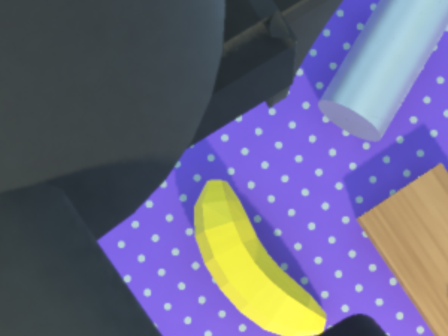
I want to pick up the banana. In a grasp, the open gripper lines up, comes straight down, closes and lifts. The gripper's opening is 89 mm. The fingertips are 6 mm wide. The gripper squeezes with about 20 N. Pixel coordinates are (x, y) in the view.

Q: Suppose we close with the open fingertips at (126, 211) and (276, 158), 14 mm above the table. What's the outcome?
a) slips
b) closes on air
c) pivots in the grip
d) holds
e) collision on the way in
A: b
